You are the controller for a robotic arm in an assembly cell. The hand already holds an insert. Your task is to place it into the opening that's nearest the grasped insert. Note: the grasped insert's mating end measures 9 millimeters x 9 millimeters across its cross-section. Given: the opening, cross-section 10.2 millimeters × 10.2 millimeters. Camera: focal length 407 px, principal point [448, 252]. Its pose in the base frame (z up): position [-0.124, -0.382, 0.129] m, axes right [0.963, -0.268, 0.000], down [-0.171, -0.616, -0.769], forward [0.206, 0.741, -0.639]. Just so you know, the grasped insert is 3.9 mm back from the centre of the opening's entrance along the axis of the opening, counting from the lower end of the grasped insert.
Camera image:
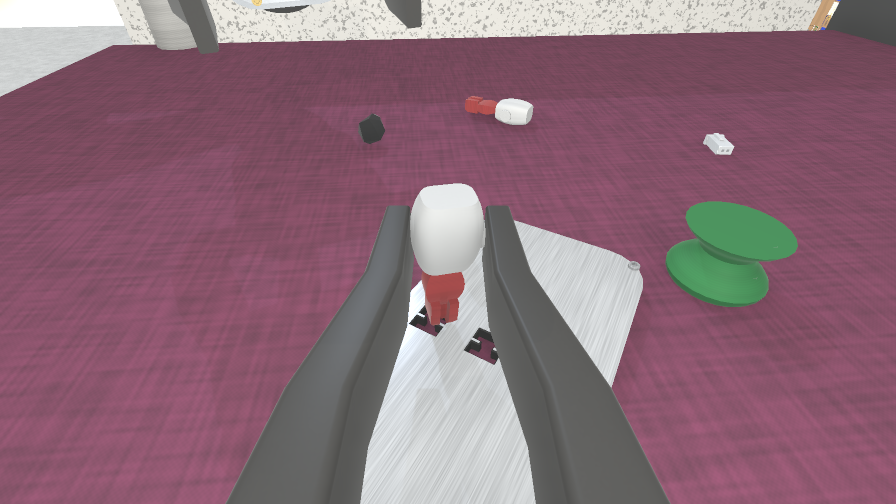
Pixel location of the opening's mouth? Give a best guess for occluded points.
[430, 319]
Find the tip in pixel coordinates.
[440, 315]
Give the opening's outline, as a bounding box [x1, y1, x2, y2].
[412, 304, 449, 335]
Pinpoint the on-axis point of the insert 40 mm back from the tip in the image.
[447, 222]
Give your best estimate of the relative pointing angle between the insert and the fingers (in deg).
88°
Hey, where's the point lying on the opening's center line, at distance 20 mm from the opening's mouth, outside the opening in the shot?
[429, 277]
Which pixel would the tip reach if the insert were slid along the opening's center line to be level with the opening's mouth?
[440, 323]
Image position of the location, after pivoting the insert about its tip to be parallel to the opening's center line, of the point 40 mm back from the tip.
[438, 218]
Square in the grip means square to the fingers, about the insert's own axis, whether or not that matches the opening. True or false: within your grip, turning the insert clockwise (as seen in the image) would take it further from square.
False
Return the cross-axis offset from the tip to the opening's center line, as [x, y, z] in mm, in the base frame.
[-2.8, 2.7, 0.0]
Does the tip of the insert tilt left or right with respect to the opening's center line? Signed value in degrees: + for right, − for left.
-3
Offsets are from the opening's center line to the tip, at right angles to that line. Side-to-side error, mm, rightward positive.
3 mm
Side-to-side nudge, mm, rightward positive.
-3 mm
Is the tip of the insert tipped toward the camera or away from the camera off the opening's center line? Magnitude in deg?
Away, 3°
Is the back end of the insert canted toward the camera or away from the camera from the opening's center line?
Toward
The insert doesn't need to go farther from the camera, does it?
Yes, it does.
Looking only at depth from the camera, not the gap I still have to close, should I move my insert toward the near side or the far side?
Toward the far side.
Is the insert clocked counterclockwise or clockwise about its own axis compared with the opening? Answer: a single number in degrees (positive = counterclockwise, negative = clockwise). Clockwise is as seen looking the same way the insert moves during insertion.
-44
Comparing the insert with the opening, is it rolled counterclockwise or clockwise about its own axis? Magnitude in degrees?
Clockwise, 44°
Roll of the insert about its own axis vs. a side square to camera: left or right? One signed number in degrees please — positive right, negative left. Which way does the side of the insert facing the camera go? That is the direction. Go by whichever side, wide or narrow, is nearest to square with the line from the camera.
18
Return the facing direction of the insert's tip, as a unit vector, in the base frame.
[-0.04, 0.06, -1.00]
